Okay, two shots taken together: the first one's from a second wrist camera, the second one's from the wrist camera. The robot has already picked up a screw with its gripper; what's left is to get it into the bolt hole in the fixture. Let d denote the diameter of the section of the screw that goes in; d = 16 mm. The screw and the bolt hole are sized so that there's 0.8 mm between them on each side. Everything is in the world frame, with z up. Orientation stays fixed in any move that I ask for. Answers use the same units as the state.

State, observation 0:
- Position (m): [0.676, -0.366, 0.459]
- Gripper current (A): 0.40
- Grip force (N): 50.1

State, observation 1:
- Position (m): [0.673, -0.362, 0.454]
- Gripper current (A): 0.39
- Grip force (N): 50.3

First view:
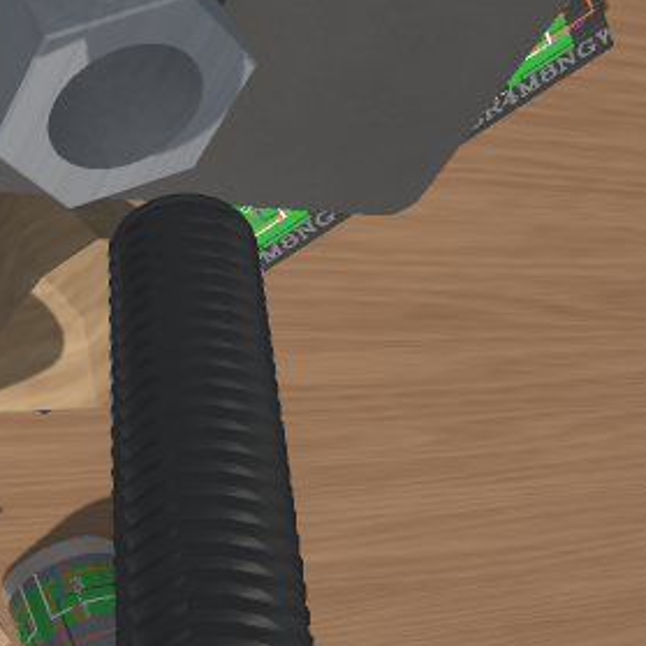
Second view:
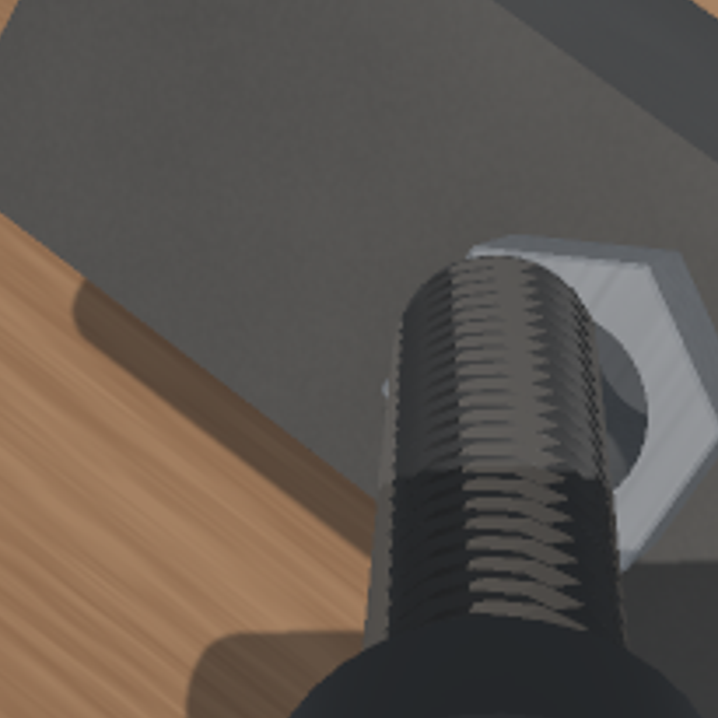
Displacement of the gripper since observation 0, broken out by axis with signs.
[-0.003, 0.004, -0.005]

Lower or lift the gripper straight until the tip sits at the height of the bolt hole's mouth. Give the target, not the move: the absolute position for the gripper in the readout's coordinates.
[0.673, -0.362, 0.440]

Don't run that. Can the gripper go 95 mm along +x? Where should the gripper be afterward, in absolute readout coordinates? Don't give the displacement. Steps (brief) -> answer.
Now at [0.673, -0.362, 0.454]
Move by [0.095, 0.000, 0.000]
x: 0.673 + 0.095 = 0.768
y: -0.362 + 0.000 = -0.362
z: 0.454 + 0.000 = 0.454
So: [0.768, -0.362, 0.454]

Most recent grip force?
50.3 N
